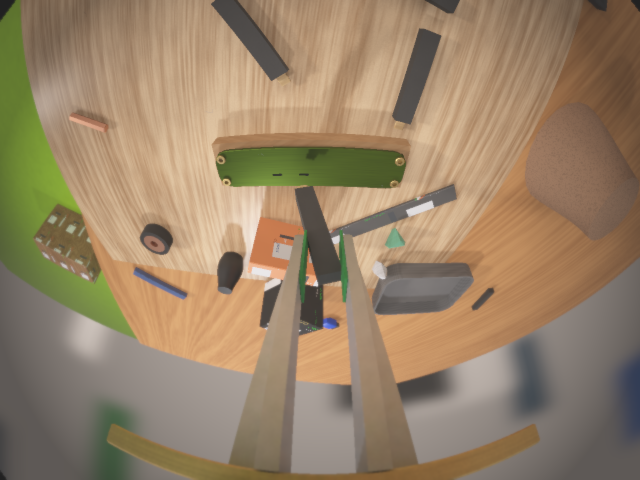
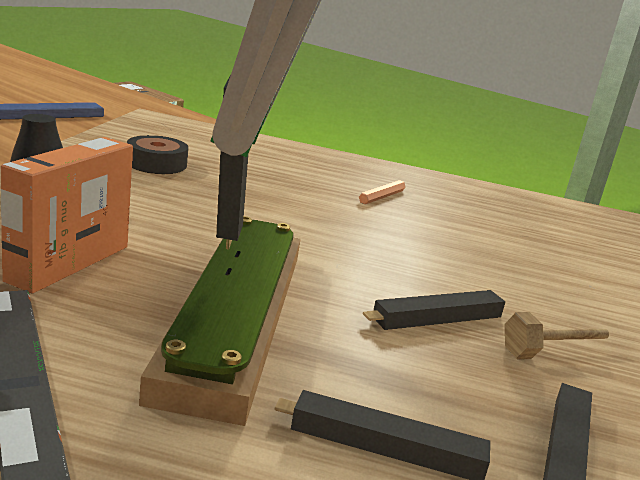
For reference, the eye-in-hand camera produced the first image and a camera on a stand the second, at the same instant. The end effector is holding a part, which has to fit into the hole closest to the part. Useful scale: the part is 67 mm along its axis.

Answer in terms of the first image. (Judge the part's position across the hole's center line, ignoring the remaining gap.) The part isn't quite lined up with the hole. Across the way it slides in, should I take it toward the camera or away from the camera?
toward
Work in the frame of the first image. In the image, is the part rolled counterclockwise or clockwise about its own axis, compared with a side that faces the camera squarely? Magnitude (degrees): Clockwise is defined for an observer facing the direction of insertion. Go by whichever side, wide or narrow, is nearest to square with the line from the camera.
Unclear from this view: somewhere between 32.0 degrees clockwise and 3.0 degrees clockwise. I'd look again from closer, or from another side.
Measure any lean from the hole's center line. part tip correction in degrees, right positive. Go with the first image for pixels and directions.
13.6
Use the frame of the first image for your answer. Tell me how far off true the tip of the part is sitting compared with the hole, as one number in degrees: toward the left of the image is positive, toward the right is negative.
13.6°
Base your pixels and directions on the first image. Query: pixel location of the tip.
(302, 186)
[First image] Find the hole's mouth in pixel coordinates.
(303, 174)
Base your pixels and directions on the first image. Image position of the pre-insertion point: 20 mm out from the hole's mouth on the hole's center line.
(301, 193)
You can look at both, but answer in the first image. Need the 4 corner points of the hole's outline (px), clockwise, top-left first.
(298, 173), (309, 173), (309, 175), (298, 175)
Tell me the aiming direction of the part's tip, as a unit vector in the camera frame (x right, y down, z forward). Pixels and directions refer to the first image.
[-0.24, -0.75, 0.62]
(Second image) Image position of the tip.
(228, 244)
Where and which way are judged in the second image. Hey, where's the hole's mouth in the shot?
(228, 271)
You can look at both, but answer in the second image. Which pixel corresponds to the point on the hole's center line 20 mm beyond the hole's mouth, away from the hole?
(234, 224)
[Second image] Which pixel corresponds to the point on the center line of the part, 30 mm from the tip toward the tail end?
(233, 178)
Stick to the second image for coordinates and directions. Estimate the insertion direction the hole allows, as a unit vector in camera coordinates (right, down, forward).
[-0.15, 0.91, 0.39]
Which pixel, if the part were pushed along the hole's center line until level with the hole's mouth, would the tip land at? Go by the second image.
(225, 270)
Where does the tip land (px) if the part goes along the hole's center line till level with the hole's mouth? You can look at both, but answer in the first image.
(303, 176)
